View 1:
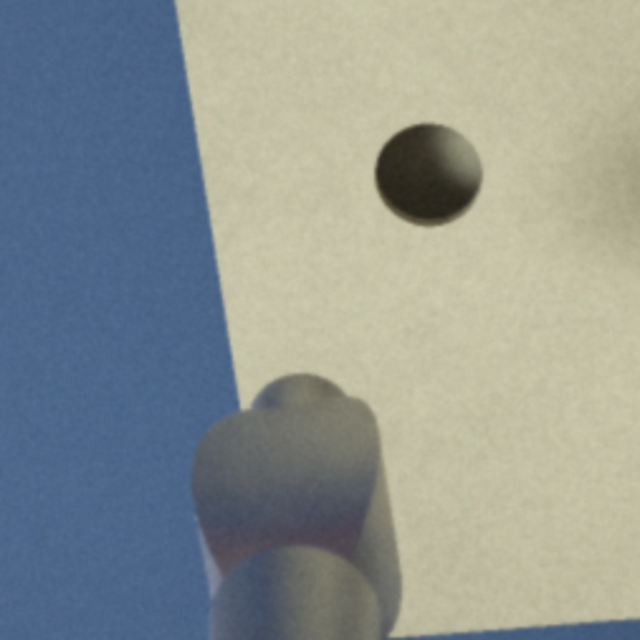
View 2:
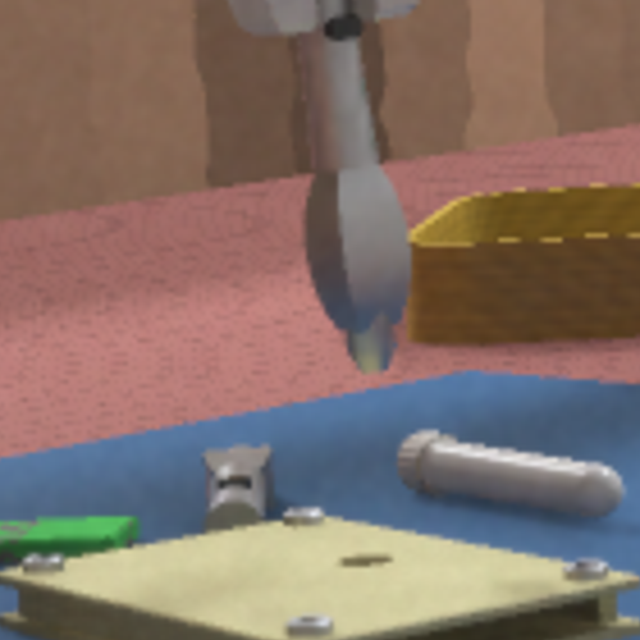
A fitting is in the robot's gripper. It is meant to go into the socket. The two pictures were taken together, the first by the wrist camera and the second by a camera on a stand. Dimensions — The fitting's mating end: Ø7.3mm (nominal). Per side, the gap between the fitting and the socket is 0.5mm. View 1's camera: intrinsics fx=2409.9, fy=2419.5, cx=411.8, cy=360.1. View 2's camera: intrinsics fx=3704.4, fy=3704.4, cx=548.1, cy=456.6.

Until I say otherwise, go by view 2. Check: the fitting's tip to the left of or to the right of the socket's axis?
right
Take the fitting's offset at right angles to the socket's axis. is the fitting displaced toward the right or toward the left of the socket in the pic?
toward the right
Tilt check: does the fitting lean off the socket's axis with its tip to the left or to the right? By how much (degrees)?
right, 4°
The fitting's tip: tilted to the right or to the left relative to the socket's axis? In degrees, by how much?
right, 4°
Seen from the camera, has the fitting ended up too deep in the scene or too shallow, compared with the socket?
Too deep
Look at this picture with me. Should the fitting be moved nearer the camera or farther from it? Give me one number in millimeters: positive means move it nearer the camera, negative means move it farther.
+10.0 mm
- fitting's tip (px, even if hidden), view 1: (302, 402)
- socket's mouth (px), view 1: (428, 175)
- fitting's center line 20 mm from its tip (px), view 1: (297, 541)
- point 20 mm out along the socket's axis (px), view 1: (416, 270)
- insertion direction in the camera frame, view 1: [0.05, -0.39, 0.92]
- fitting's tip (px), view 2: (375, 370)
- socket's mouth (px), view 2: (365, 560)
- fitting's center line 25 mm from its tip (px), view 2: (350, 199)
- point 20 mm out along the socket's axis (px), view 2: (355, 421)
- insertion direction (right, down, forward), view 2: [0.06, 0.99, 0.16]
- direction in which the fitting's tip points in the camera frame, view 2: [0.13, 0.97, 0.19]
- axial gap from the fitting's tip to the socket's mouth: 25.7 mm
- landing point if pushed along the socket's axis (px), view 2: (387, 546)
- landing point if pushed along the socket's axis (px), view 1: (332, 266)
